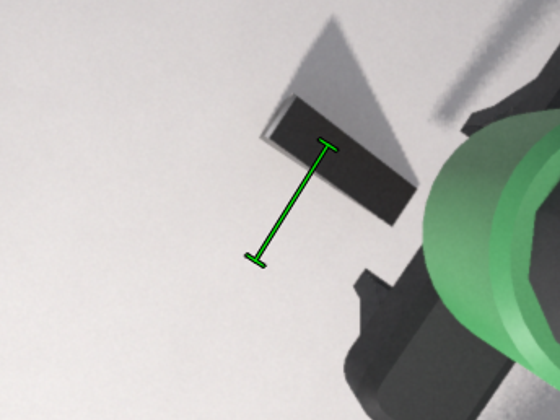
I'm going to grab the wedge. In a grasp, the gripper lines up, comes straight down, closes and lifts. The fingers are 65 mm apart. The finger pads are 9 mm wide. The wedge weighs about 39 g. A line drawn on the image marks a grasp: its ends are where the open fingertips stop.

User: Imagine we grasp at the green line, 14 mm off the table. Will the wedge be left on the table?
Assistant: Yes
